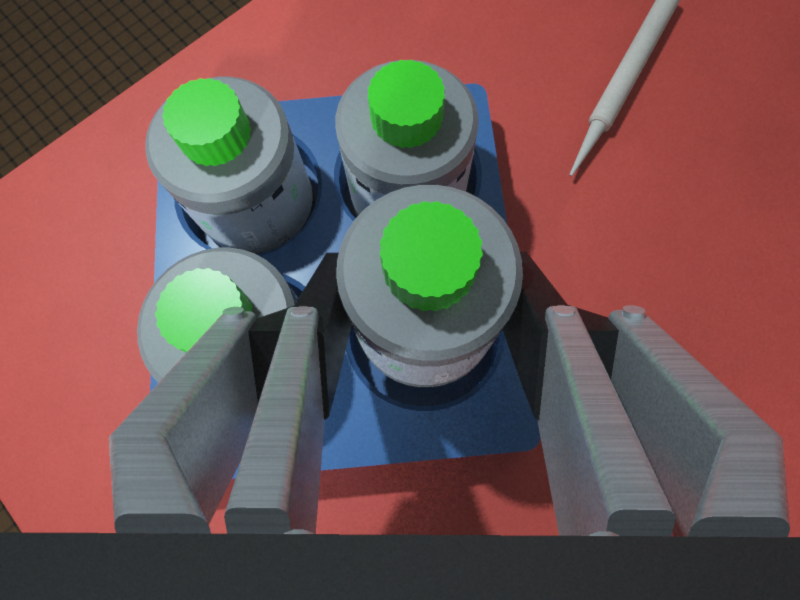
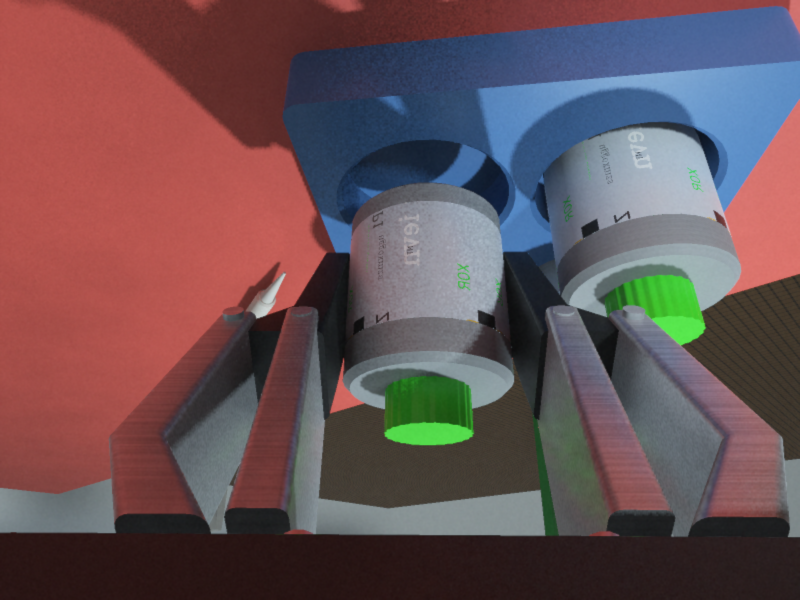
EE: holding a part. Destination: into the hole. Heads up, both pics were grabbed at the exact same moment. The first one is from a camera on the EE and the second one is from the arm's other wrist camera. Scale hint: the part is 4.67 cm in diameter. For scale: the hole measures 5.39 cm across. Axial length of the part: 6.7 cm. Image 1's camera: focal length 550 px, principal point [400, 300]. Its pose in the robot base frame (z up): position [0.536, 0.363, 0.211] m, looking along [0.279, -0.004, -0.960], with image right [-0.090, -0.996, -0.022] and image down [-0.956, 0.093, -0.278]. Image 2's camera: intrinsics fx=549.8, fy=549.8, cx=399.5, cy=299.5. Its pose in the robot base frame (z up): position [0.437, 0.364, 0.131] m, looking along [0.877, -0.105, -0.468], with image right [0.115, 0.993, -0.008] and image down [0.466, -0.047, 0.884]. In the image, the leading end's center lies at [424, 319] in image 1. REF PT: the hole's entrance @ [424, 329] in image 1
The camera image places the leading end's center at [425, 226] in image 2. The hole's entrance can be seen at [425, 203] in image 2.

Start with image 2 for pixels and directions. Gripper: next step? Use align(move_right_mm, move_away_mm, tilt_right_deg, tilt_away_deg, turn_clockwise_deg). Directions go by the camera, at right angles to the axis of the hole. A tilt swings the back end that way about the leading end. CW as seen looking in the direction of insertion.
align(0.1, -1.5, 0, 0, 0)
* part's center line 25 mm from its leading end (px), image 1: [426, 299]
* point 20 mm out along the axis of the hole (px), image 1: [425, 315]
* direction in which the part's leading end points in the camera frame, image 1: [0.02, 0.28, 0.96]
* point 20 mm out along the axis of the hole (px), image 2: [426, 256]
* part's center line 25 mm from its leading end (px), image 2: [426, 294]
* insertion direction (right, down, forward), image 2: [0.01, -0.88, 0.47]
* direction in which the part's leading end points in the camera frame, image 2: [0.01, -0.88, 0.47]
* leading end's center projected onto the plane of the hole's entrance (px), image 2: [425, 206]
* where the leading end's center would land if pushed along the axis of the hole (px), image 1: [424, 324]
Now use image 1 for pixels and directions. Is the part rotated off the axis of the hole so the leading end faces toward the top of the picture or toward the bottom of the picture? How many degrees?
0 deg
